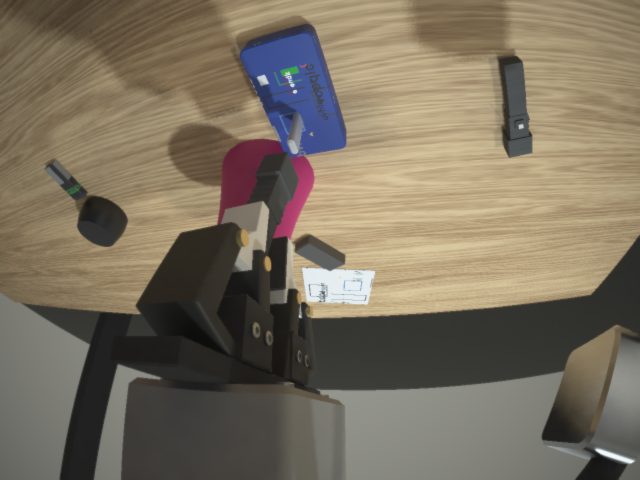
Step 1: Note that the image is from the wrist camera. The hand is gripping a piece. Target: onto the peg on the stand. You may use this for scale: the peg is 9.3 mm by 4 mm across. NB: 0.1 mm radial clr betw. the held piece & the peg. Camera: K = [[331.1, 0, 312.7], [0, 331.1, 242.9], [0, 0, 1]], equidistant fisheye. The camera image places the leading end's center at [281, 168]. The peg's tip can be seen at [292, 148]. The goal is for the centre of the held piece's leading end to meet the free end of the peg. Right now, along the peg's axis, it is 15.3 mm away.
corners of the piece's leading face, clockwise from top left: [263, 155], [287, 151], [299, 180], [276, 183]
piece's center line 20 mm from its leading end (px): [270, 196]
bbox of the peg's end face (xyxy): [288, 142, 295, 153]
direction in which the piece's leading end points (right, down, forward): [0.18, -0.76, 0.62]
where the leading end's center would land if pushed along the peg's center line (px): [286, 147]
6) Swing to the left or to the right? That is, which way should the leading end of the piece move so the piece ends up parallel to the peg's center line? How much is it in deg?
left, 6.1°
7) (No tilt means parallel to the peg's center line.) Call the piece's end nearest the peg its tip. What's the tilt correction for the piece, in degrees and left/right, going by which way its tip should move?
6.1° left
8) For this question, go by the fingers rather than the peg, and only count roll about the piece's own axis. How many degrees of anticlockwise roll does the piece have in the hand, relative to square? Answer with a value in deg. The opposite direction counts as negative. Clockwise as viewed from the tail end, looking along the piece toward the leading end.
0.7
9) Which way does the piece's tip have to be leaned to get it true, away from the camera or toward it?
Toward
